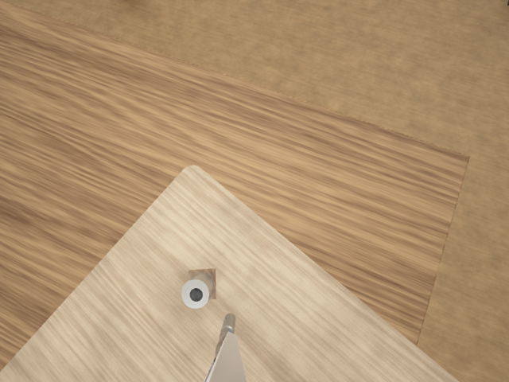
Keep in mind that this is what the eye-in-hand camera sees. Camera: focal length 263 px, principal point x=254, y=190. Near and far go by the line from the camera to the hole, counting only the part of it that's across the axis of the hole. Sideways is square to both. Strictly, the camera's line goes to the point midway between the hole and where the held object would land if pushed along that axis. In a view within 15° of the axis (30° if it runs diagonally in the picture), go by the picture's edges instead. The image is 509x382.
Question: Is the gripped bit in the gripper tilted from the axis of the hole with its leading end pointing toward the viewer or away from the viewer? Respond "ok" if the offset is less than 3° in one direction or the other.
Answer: away
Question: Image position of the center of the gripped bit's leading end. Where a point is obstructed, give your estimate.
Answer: x=230, y=318
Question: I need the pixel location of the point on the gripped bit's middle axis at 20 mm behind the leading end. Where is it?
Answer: x=228, y=326
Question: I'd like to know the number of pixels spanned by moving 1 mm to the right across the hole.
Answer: 1.2
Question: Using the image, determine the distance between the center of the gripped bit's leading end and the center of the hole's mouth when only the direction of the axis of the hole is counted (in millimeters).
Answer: 8.6
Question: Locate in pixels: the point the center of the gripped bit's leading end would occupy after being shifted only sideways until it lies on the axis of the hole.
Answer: x=193, y=298
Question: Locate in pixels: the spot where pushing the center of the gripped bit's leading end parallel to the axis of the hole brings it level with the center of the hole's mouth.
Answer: x=231, y=314
